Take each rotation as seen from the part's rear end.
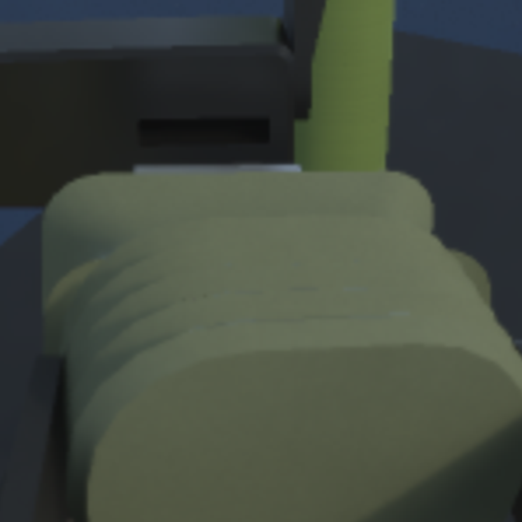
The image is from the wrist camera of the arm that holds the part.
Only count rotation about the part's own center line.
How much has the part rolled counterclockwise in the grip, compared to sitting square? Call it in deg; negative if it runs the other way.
-4
